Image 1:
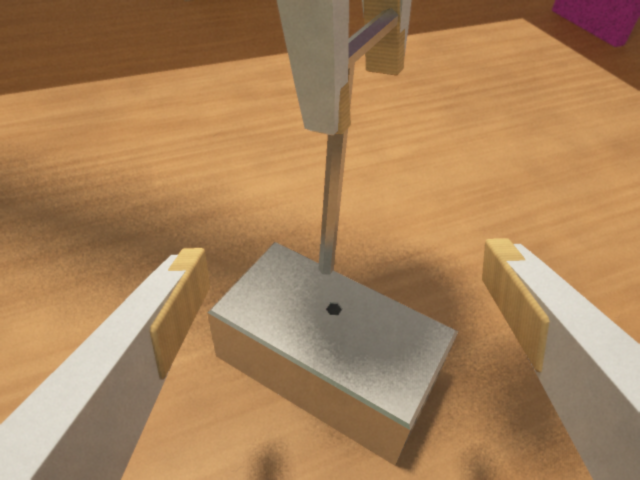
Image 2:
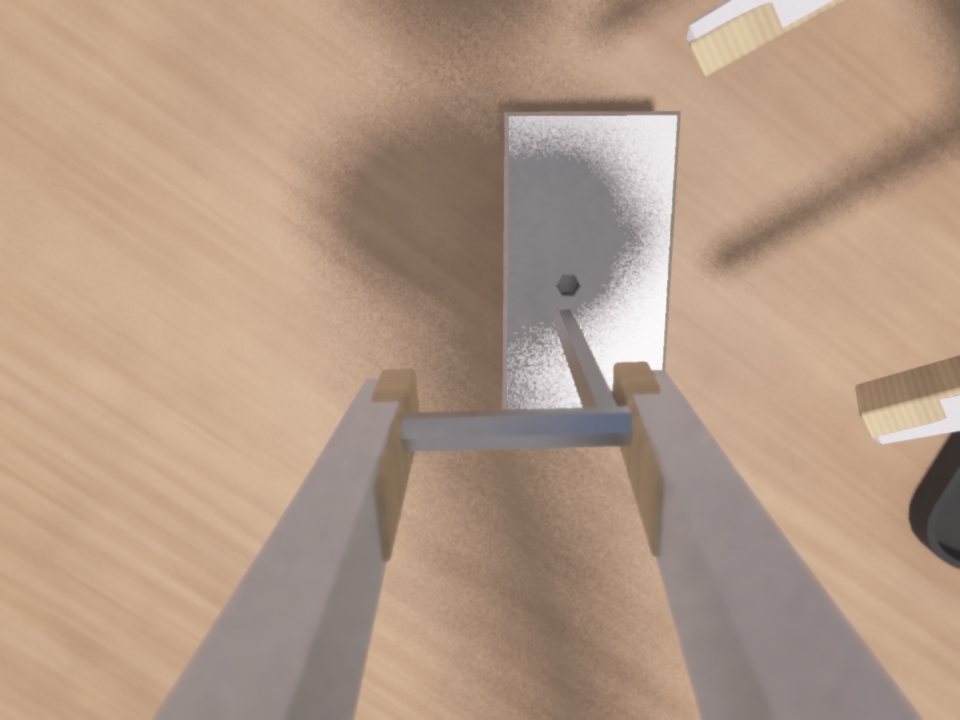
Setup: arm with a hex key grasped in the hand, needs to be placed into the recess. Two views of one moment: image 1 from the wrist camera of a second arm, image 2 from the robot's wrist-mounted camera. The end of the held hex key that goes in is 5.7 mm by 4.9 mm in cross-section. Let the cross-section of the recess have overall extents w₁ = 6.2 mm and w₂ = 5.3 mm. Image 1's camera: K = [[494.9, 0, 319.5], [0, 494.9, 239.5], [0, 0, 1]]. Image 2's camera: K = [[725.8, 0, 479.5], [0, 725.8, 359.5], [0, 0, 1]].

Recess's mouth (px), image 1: (334, 308)
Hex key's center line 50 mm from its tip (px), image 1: (335, 162)
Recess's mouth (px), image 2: (568, 285)
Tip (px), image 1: (326, 270)
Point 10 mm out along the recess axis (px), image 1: (335, 293)
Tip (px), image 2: (564, 319)
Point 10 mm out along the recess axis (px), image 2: (572, 291)
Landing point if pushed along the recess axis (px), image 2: (559, 307)
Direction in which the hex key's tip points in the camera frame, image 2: [0.04, -0.24, 0.97]
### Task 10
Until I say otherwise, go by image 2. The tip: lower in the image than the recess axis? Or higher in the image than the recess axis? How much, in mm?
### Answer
Lower, 6 mm
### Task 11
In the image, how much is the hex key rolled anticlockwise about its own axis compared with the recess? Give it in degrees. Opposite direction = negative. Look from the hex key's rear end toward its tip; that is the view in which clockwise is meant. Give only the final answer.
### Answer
2.4
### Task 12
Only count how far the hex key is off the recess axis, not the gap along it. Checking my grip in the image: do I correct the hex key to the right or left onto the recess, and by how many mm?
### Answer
Right, 2 mm
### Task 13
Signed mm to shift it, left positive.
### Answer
-2 mm
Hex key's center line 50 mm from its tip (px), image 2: (584, 368)
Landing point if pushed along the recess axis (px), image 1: (323, 297)
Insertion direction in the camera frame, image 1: [-0.05, 0.69, 0.72]
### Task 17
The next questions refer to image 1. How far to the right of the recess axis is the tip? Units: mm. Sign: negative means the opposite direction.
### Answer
-4
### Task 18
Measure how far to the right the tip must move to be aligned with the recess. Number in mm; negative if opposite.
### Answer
4
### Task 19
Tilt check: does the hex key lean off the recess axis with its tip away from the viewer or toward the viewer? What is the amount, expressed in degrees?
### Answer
0.0°
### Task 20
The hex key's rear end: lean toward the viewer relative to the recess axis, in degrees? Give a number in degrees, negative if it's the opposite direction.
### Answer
0.0
